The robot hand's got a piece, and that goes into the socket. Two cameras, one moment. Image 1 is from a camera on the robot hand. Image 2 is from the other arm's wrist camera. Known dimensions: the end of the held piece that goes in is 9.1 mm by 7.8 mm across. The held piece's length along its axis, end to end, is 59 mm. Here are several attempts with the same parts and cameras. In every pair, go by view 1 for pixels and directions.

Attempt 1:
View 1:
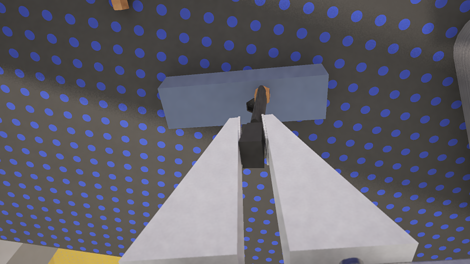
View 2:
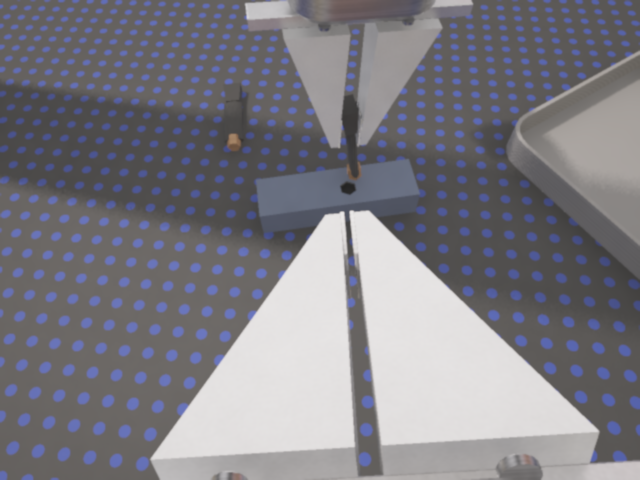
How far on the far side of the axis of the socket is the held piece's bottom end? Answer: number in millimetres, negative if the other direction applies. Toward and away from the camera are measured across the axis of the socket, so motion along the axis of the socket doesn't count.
-9
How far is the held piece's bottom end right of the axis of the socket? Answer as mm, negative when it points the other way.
5
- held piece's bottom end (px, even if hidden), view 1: (262, 92)
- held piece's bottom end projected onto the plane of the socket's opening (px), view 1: (262, 91)
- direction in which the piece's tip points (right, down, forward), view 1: [0.16, -0.54, 0.83]

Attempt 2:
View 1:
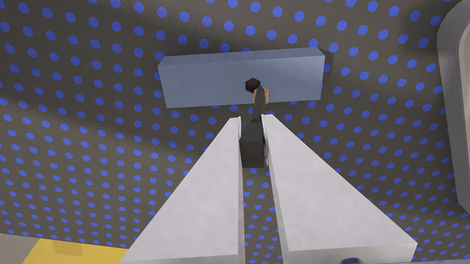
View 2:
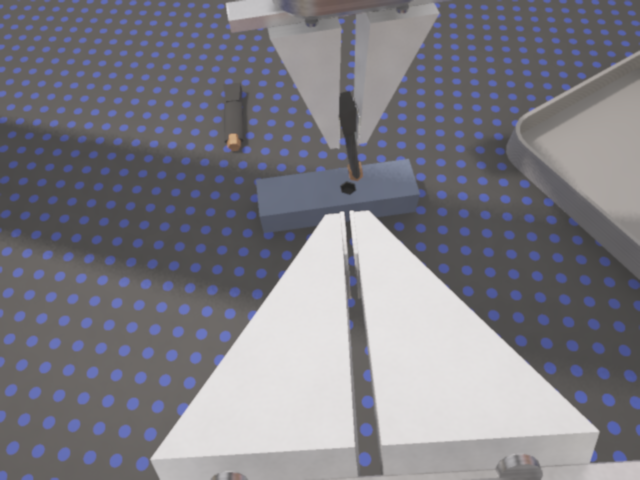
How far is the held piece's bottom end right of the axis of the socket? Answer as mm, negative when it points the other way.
4
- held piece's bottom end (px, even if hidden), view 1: (261, 93)
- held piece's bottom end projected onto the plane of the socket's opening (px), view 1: (260, 85)
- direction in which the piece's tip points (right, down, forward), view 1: [0.15, -0.53, 0.84]

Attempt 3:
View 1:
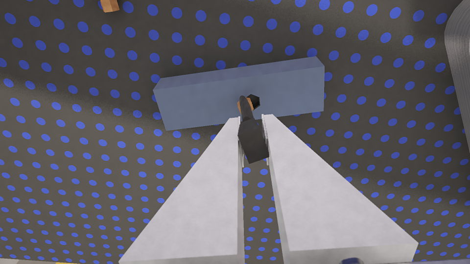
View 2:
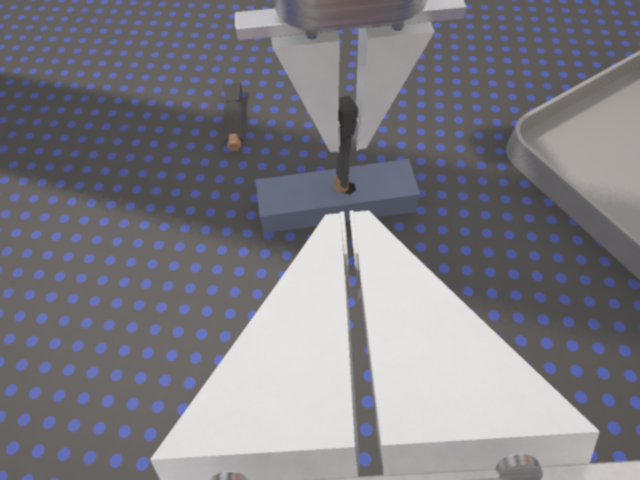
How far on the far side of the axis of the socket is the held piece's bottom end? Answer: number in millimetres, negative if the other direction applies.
0
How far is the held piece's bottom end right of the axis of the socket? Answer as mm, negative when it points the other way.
-4
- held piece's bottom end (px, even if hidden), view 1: (244, 103)
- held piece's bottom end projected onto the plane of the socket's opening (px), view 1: (244, 103)
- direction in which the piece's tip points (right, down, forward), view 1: [-0.03, -0.37, 0.93]

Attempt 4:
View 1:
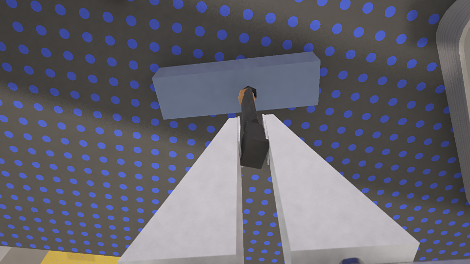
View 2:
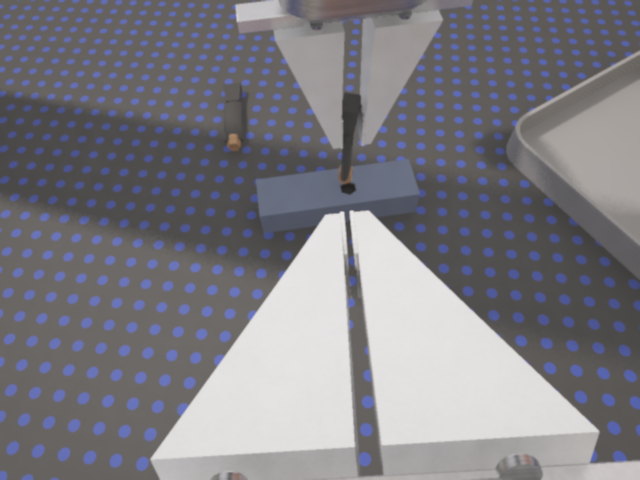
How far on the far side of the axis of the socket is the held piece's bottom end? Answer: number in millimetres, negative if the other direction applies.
-2
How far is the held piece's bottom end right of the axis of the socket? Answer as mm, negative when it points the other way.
-2
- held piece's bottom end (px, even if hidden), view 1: (245, 94)
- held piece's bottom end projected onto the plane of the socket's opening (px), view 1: (245, 90)
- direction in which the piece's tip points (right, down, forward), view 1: [-0.03, -0.51, 0.86]
